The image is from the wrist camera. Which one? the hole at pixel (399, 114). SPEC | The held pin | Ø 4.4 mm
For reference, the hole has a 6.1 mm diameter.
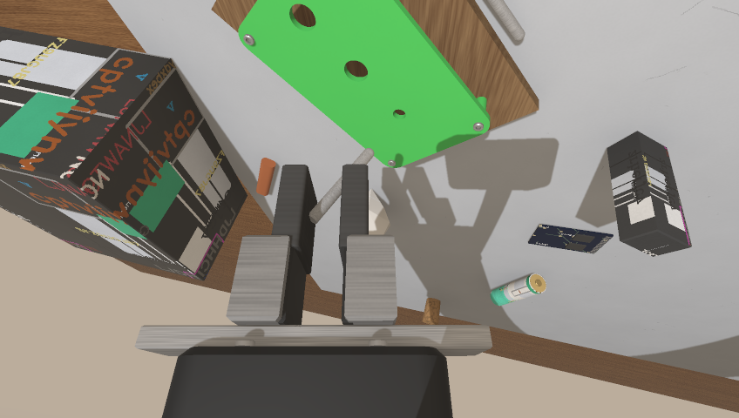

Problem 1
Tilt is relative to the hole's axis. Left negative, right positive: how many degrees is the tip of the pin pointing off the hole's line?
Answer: 19°

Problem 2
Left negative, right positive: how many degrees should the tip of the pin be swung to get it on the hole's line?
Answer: -19°

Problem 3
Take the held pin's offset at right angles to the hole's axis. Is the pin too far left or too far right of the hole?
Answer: left

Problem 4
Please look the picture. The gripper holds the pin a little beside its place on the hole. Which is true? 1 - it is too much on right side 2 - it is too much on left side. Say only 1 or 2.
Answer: 2

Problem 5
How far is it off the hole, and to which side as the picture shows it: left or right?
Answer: 7.1 mm to the left

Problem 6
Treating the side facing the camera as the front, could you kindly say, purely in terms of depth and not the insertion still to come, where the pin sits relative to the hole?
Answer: In front of it

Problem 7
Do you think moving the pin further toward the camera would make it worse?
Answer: Yes

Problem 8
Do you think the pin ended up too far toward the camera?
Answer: Yes
